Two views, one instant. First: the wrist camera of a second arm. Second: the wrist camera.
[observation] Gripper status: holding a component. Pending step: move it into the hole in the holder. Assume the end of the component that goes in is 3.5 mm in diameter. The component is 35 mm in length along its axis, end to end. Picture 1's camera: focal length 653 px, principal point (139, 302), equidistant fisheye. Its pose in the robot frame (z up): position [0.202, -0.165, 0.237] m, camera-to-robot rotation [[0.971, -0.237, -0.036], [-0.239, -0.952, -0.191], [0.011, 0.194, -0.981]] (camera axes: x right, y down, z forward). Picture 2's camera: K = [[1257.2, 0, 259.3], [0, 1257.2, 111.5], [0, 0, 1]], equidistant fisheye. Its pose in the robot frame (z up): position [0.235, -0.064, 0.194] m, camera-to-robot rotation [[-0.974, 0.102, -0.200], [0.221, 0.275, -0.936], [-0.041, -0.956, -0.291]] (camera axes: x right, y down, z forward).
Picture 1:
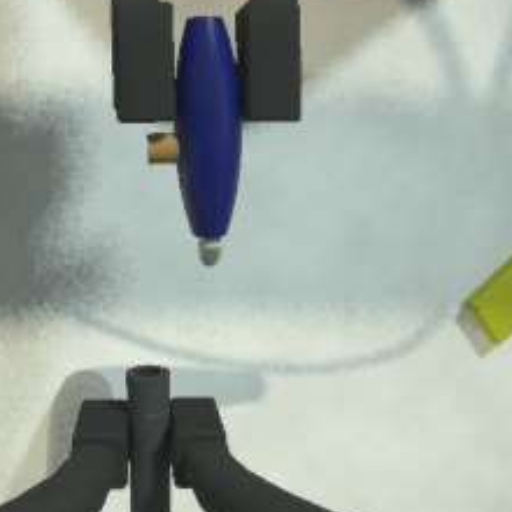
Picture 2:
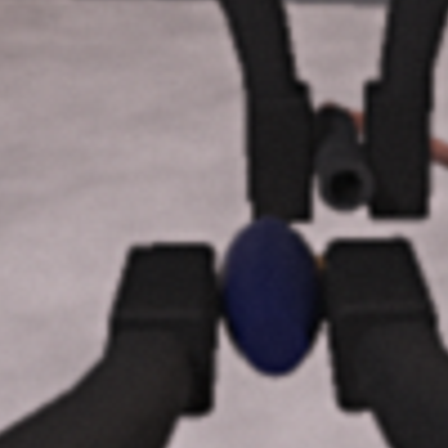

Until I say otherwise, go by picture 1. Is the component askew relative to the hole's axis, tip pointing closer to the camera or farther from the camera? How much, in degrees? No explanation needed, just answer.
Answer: Farther, 5.0°
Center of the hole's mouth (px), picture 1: (147, 372)
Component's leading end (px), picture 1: (209, 264)
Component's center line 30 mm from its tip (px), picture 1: (205, 51)
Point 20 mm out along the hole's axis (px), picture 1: (144, 239)
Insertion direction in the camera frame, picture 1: [0.02, 0.97, 0.24]
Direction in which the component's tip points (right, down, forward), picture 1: [0.04, 0.95, 0.32]
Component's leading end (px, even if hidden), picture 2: (266, 231)
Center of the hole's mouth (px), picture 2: (345, 185)
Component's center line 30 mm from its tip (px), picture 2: (274, 327)
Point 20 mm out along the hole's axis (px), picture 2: (359, 246)
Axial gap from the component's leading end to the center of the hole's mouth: 16.3 mm
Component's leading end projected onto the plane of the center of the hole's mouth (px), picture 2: (264, 183)
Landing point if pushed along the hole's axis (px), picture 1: (209, 371)
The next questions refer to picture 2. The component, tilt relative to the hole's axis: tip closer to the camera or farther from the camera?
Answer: Farther
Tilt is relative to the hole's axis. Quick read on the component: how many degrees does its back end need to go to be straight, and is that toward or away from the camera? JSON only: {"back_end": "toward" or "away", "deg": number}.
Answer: {"back_end": "away", "deg": 4.8}
